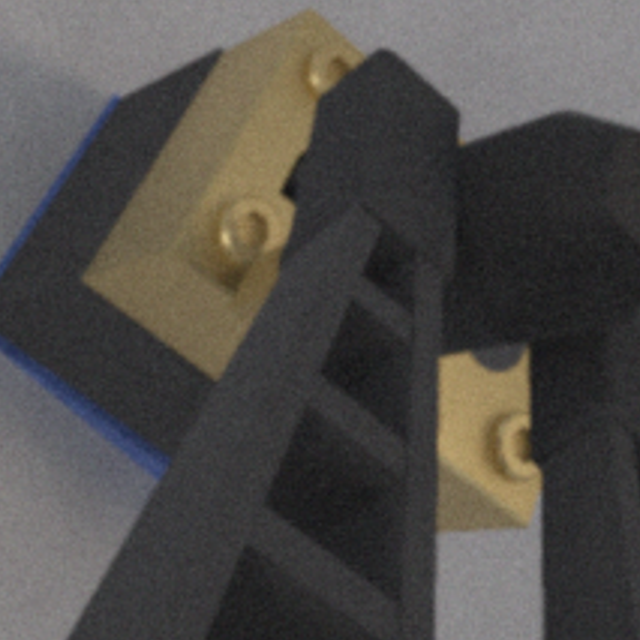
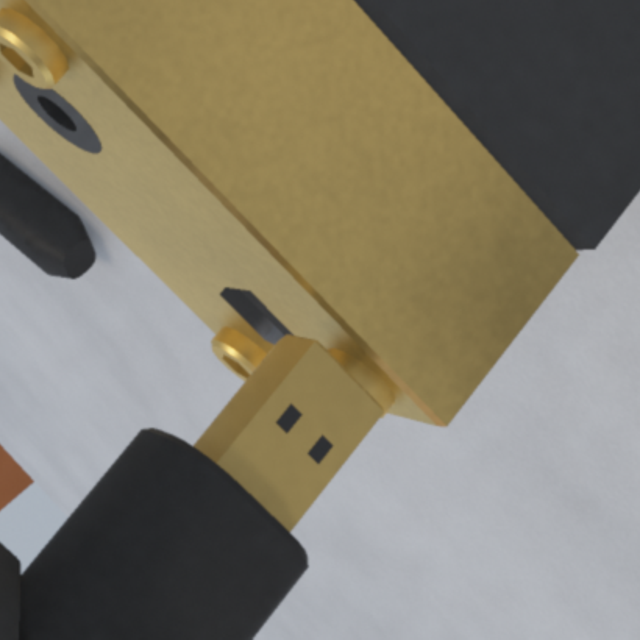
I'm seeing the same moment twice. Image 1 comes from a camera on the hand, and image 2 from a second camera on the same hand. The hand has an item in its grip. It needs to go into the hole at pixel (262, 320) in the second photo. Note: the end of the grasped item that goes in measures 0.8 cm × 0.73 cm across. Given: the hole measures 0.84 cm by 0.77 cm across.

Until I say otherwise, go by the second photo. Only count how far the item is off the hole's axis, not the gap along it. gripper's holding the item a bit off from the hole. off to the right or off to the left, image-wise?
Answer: to the right

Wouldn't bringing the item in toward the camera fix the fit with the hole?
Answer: No

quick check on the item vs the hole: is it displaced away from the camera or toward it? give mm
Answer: toward the camera, 12 mm
